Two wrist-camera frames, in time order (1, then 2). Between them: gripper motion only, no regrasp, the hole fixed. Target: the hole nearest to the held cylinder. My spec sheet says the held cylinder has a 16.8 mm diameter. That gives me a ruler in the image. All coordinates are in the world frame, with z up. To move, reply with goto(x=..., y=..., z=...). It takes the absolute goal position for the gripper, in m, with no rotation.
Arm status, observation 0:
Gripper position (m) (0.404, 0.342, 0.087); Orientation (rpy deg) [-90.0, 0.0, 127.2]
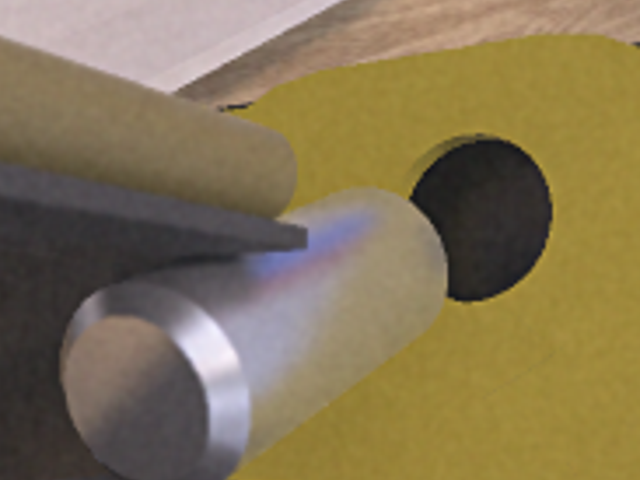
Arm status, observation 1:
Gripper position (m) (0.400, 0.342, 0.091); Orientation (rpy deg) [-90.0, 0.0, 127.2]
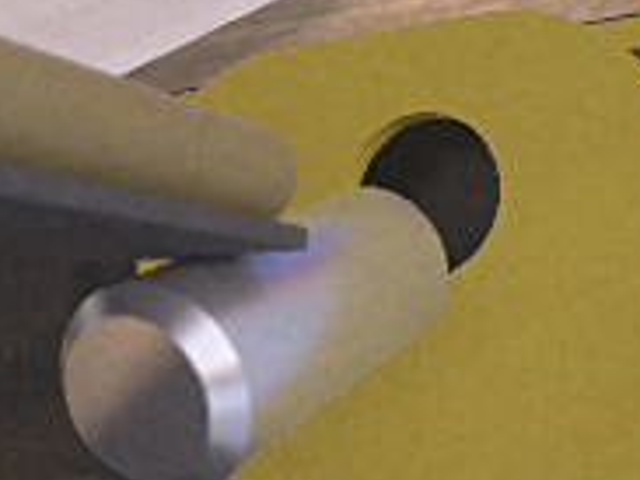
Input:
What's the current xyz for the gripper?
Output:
(0.400, 0.342, 0.091)

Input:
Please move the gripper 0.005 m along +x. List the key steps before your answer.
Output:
Now at (0.400, 0.342, 0.091)
Move by (0.005, 0.000, 0.000)
x: 0.400 + 0.005 = 0.405
y: 0.342 + 0.000 = 0.342
z: 0.091 + 0.000 = 0.091
So: goto(x=0.405, y=0.342, z=0.091)

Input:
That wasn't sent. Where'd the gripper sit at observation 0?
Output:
(0.404, 0.342, 0.087)
